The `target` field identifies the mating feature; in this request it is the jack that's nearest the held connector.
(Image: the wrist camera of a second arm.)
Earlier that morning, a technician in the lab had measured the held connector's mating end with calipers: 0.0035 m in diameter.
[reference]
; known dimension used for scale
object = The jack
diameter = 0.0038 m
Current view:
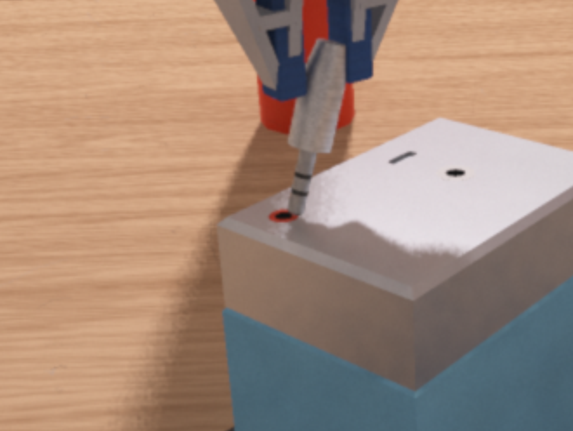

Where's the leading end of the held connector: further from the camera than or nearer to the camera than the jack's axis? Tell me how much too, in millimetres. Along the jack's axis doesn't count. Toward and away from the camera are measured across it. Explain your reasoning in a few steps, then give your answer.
Tip at [294, 213], jack at [283, 216]
Gap along the axis ≈ 1.2 mm
Pushed straight in, it lands at [295, 218]
Its miss has a component of 3.6 px nearer to the camera
Scale that way ≈ 2.11 px/mm
Offset = 3.6 / 2.11 = 1.7 mm
So: Nearer, 1.7 mm
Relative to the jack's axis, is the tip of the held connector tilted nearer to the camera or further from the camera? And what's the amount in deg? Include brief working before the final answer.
If it were straight, the held connector would be seen about 65° from end-on
It's seen about 75° from end-on
Its back end leans 75 - 65 = 10° further from the camera, so its tip points nearer to the camera
So: Nearer, 10 degrees
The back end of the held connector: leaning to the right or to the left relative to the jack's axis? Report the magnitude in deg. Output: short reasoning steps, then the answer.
Tip at [294, 213]
30 mm back along its center line: [326, 67]
If it were straight, that would be at [284, 70]
The difference has a component of 42.1 px to the right
At about 5.22 px/mm, that's 42.1 / 5.22 = 8.1 mm
Its back end leans asin(8.1 / 30) = 16° that way, so its tip points to the left
So: Right, 16 degrees
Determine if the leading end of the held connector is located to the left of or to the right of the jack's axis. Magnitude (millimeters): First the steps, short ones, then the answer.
Tip at [294, 213], jack at [283, 216]
Gap along the axis ≈ 1.2 mm
Pushed straight in, it lands at [295, 218]
Its miss has a component of 11.3 px to the right
Scale that way ≈ 4.98 px/mm
Offset = 11.3 / 4.98 = 2.3 mm
So: Right, 2.3 mm
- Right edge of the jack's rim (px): [293, 215]
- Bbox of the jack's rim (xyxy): [274, 212, 292, 220]
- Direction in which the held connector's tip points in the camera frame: [-0.22, 0.95, 0.24]
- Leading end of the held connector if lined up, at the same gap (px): [283, 210]
